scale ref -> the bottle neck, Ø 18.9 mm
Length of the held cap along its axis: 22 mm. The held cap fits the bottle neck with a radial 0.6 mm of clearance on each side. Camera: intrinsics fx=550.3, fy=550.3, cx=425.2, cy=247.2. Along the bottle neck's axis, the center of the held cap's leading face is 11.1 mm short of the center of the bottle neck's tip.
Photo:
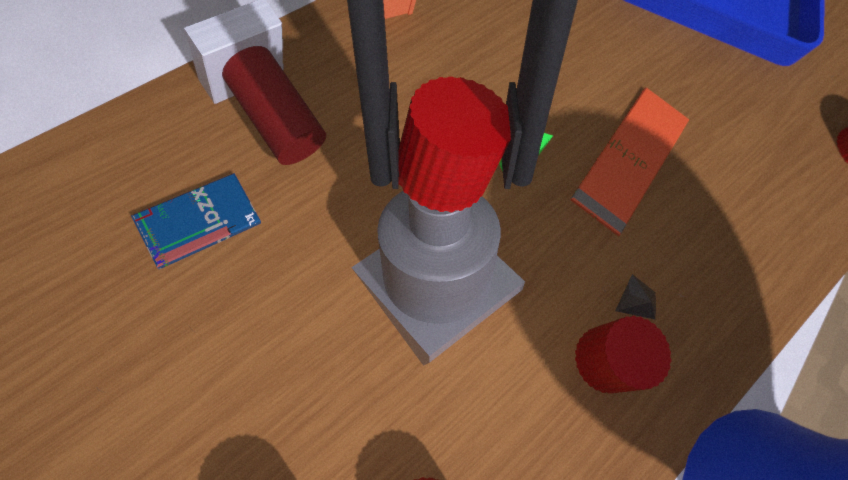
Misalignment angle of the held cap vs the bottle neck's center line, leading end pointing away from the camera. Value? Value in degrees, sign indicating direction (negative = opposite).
2

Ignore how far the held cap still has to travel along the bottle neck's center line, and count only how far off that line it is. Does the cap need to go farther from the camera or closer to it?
Farther from the camera, by 3 mm.

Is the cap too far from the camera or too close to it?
Too close to the camera, by 3 mm.

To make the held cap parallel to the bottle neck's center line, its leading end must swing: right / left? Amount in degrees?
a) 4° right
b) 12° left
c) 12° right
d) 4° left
c

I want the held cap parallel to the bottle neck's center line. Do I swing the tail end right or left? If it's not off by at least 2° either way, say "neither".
Left
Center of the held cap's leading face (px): [441, 173]
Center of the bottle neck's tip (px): [440, 189]
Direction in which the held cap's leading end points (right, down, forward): [-0.21, 0.50, 0.84]
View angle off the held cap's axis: 41°
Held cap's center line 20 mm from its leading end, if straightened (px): [442, 117]
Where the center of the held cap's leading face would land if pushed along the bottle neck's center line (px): [440, 198]
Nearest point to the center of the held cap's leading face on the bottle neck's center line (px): [441, 163]
